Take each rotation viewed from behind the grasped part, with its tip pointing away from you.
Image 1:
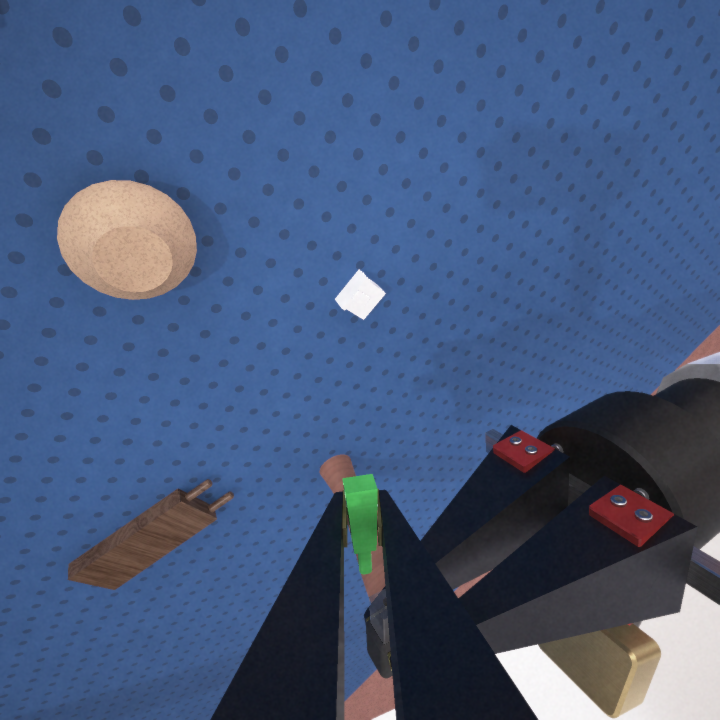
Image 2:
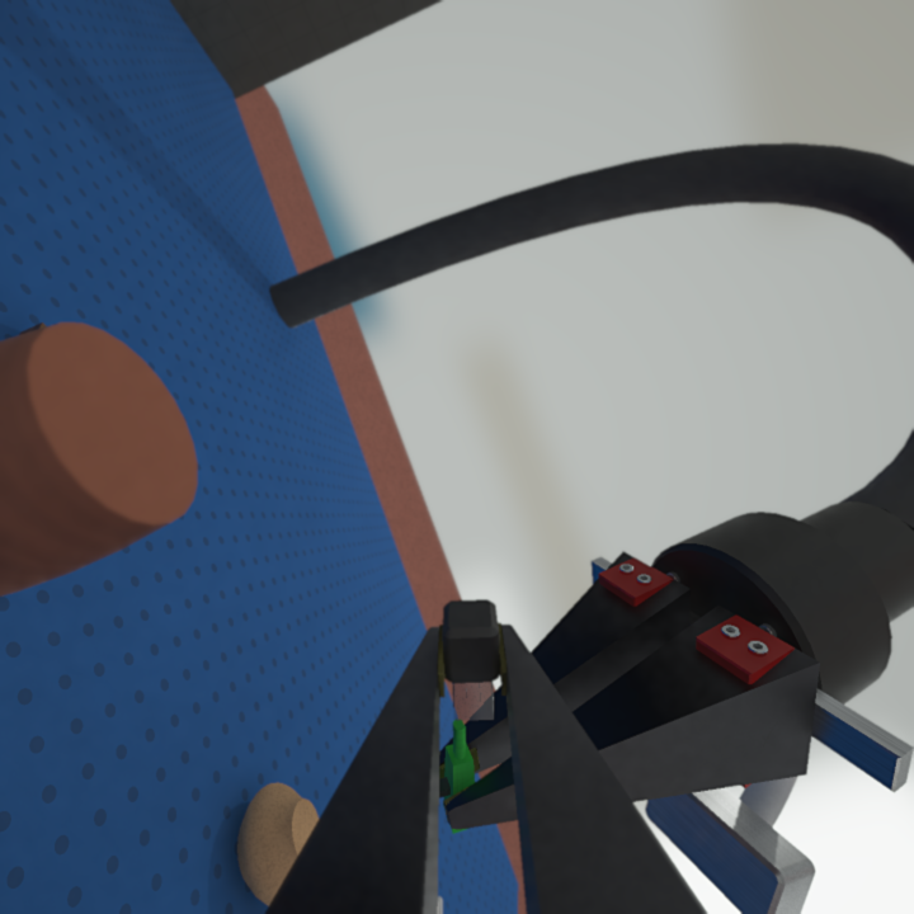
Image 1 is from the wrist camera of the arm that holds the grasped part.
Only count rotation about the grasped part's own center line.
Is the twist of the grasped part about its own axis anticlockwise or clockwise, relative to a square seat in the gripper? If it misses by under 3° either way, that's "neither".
Anticlockwise
